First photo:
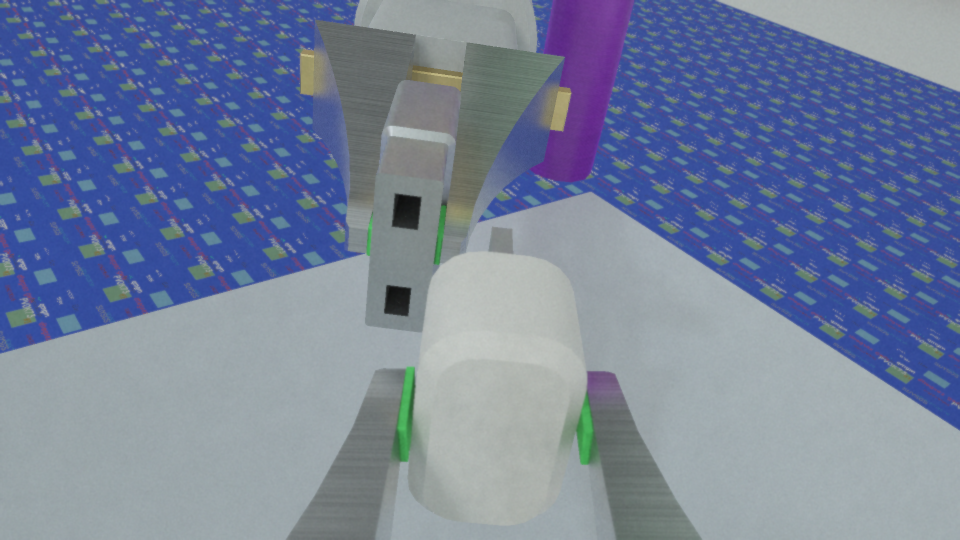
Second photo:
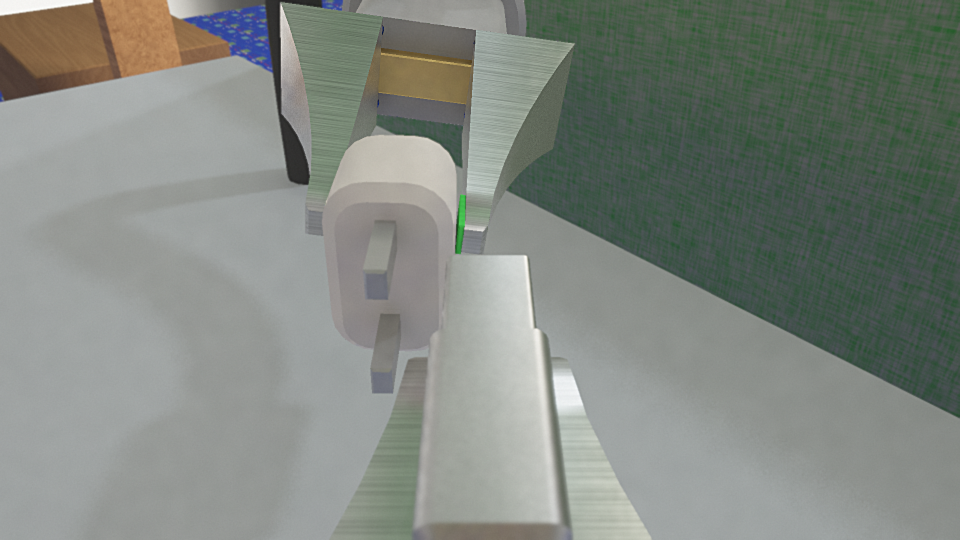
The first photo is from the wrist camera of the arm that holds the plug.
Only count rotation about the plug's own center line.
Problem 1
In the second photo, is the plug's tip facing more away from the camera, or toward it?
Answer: Toward
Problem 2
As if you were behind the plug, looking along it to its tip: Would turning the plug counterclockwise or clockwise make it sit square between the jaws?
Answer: Counterclockwise
